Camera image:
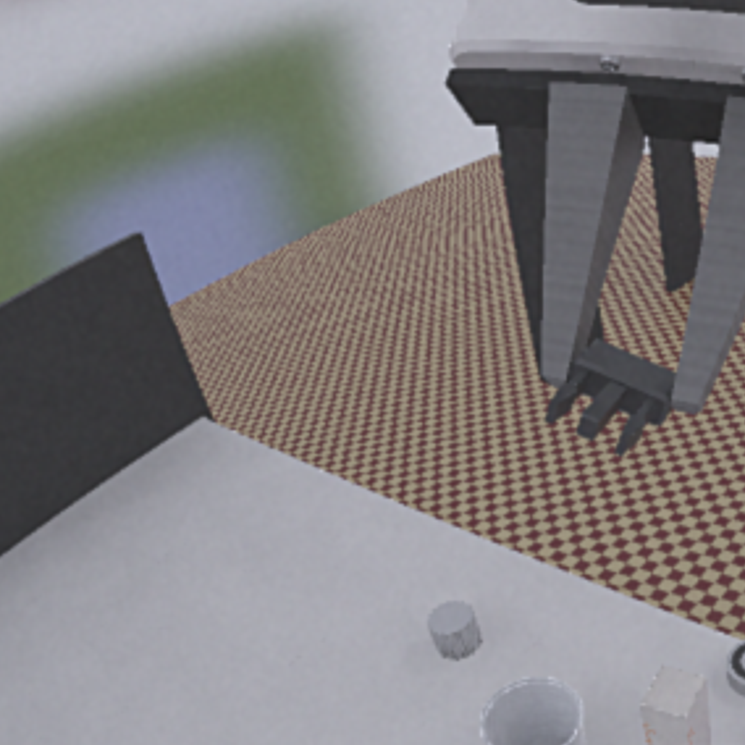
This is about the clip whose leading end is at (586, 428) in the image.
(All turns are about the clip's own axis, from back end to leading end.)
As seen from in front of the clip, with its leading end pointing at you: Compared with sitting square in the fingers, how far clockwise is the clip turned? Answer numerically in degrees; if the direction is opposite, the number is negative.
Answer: 13
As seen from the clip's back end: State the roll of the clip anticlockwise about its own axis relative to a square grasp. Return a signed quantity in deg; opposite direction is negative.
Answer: 13
